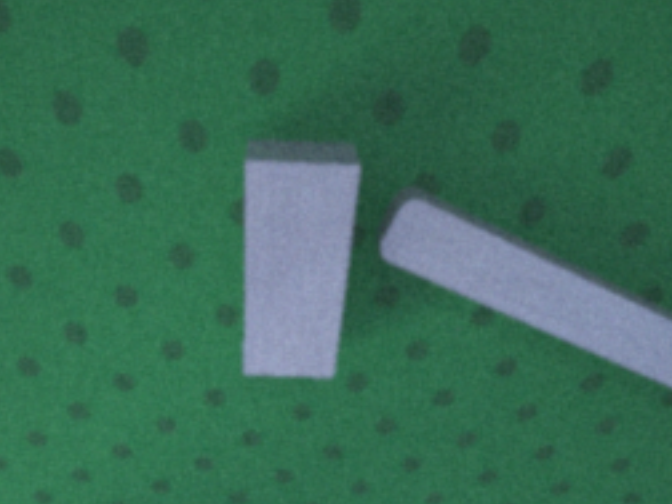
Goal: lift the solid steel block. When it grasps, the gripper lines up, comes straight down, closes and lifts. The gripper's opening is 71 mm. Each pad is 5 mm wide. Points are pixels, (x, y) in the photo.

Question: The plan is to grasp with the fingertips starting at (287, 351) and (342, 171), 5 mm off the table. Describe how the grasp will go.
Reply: A finger hits the solid steel block on the way in.
